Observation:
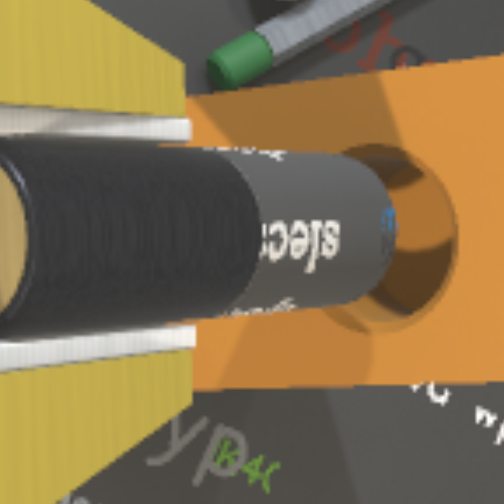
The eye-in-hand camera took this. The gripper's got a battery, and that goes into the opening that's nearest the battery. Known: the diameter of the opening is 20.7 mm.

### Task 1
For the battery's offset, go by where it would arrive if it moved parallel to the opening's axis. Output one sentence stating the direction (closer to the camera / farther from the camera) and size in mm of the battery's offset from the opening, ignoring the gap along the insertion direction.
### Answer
The battery is 1.5 mm farther from the camera.
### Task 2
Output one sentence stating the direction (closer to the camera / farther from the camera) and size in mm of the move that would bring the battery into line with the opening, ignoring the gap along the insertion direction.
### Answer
Move it 1.5 mm closer to the camera.
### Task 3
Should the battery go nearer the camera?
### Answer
Yes
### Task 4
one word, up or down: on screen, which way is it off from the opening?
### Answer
up
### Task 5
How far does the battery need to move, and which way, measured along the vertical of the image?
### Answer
1.3 mm toward the bottom
